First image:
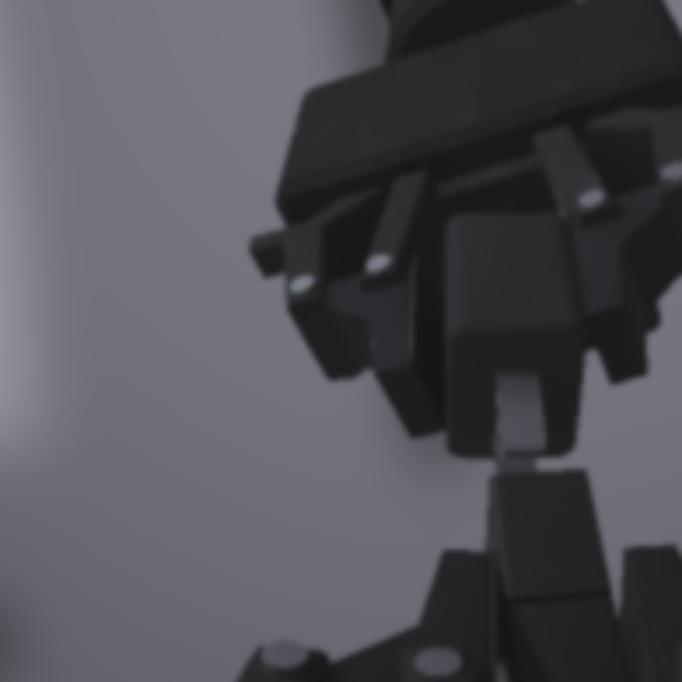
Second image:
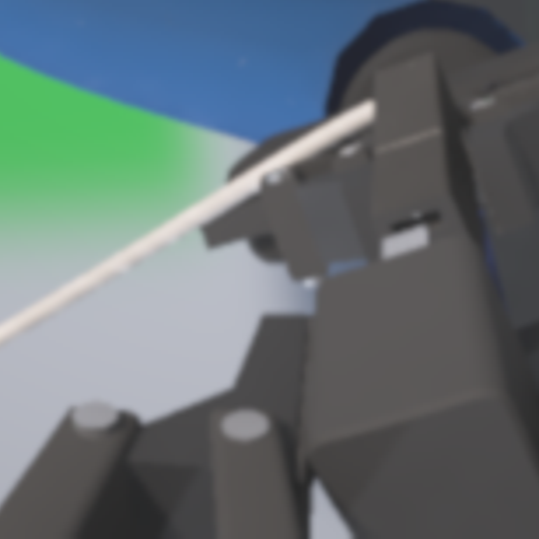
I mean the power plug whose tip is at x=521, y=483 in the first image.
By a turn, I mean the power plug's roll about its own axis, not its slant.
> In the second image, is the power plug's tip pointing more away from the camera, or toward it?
away
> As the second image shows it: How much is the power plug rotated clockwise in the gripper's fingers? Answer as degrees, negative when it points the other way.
-21
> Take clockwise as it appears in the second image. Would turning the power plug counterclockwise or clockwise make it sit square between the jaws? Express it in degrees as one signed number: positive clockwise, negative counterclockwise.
21
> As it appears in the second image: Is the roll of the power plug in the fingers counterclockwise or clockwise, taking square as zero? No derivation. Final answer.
counterclockwise
